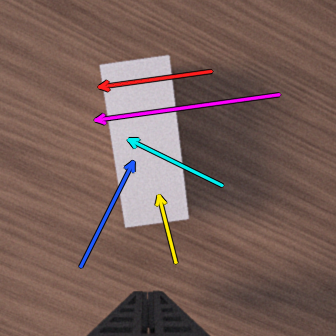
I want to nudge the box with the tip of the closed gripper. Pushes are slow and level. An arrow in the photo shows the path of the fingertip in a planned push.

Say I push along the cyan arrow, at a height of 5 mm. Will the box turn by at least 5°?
Yes
